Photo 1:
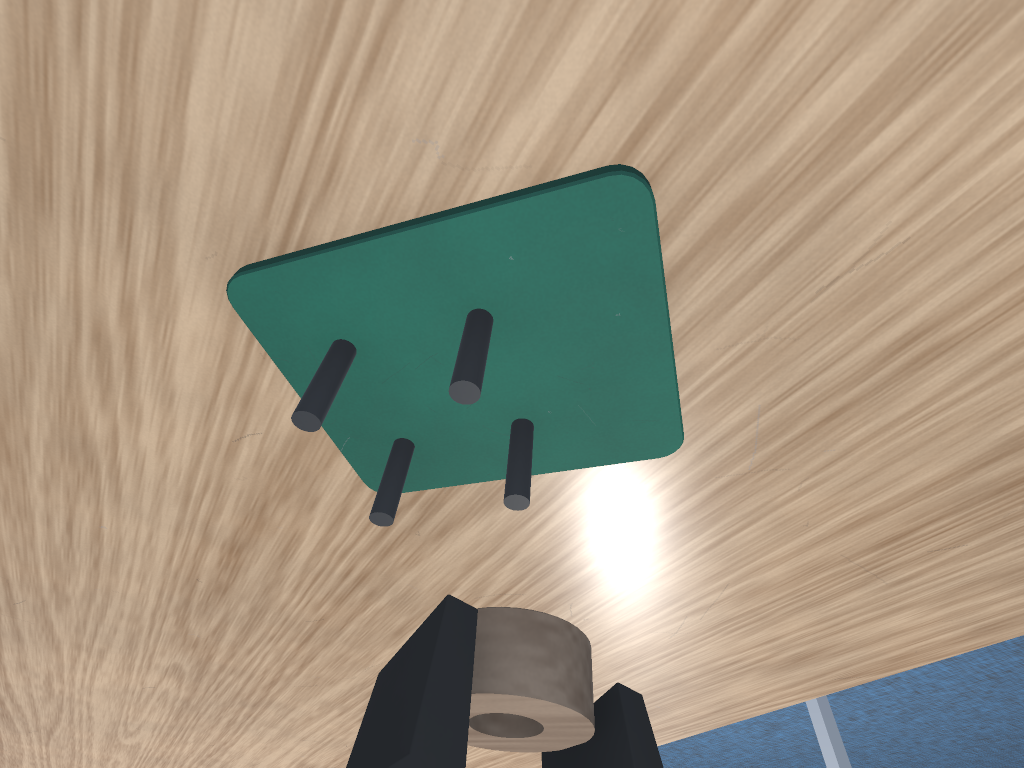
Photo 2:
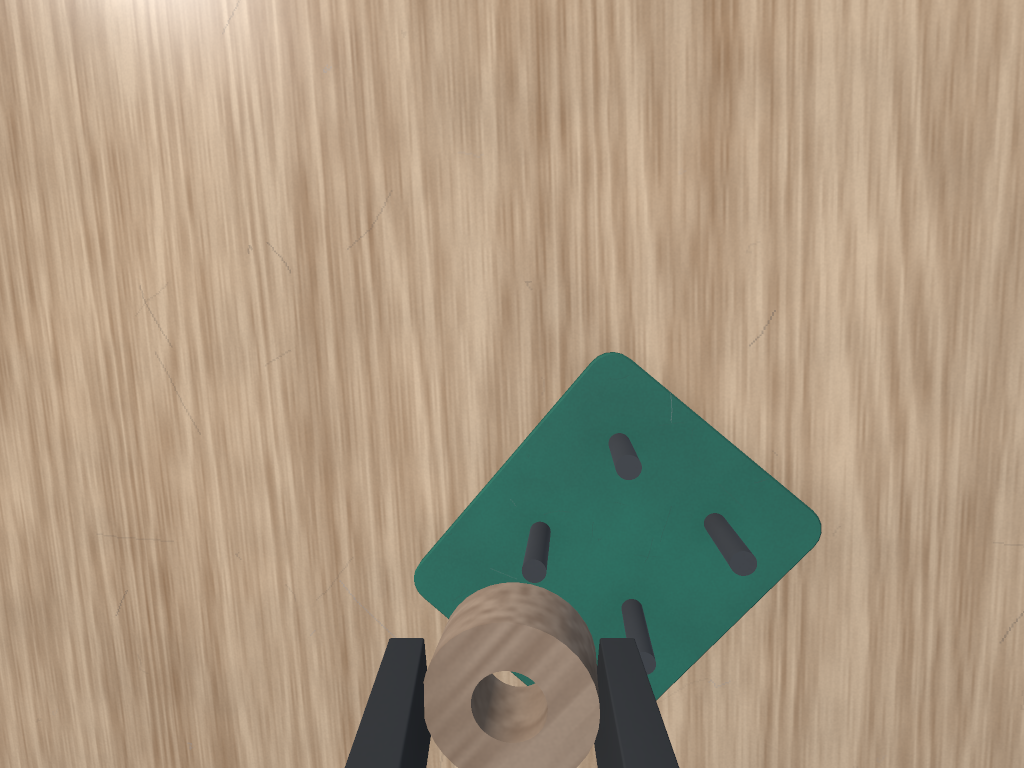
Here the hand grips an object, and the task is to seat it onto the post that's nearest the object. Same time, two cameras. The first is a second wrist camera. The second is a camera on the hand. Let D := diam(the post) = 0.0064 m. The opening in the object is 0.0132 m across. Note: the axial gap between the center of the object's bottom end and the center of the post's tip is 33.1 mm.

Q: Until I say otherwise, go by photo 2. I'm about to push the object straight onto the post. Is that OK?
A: Yes. It's lined up and straight, so slide it straight on.
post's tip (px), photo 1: [516, 502]
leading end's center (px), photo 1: [511, 643]
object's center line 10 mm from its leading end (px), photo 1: [507, 701]
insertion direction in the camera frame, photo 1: [0.07, -0.65, 0.75]
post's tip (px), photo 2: [534, 571]
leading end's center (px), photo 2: [517, 655]
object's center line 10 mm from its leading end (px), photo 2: [511, 691]
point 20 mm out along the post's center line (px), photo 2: [527, 614]
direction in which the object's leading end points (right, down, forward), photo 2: [0.12, -0.11, 0.99]
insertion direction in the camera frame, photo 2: [0.12, -0.11, 0.99]
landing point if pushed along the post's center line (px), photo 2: [531, 574]
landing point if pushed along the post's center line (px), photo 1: [521, 502]
